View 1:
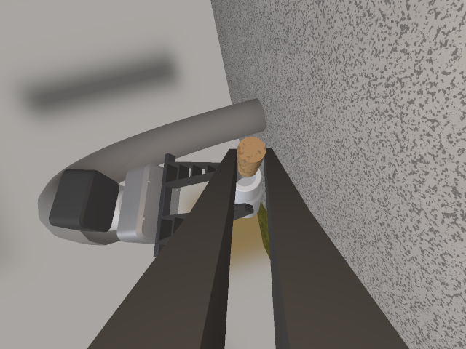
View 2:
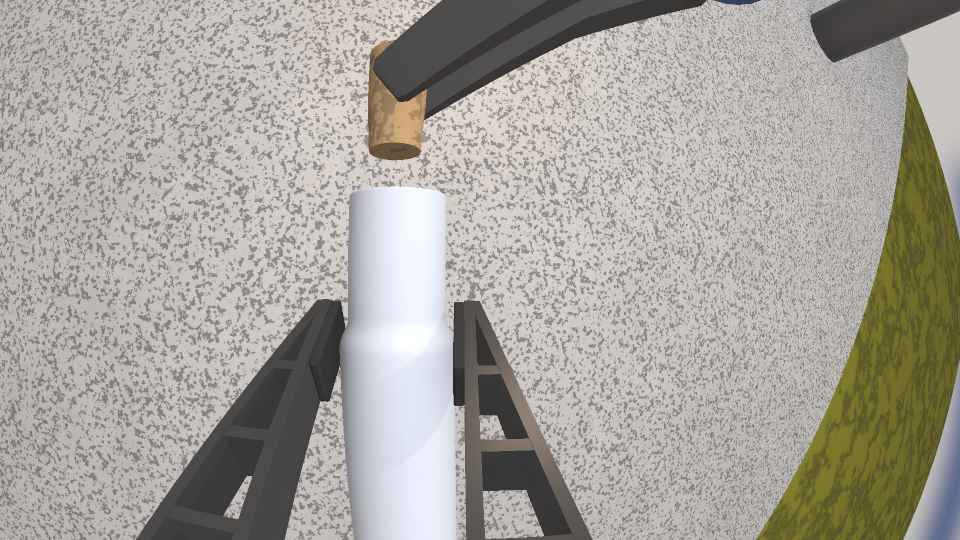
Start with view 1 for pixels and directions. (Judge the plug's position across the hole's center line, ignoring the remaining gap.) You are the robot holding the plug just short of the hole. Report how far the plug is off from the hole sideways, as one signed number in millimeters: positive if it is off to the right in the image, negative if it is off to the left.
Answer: +1.8 mm
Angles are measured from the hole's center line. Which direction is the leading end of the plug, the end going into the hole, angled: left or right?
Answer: left
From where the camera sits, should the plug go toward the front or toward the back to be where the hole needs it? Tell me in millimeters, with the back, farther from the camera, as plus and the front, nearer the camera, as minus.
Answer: -1.2 mm
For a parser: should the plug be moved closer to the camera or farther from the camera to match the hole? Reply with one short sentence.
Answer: It should be moved closer to the camera.
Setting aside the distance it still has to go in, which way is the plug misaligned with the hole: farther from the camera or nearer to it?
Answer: Farther
